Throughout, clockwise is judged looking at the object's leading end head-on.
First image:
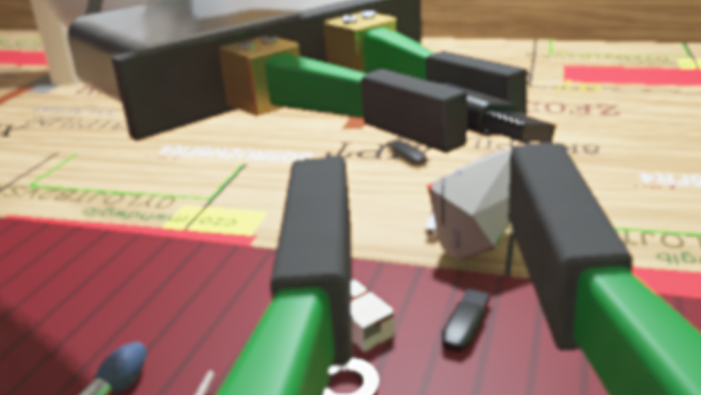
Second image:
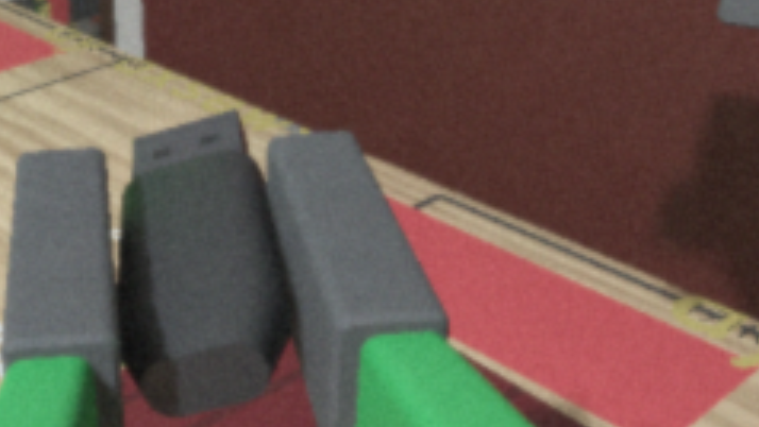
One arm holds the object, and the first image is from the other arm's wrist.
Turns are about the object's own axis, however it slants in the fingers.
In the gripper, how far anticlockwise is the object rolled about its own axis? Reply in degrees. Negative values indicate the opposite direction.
-16
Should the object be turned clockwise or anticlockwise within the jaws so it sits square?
anticlockwise
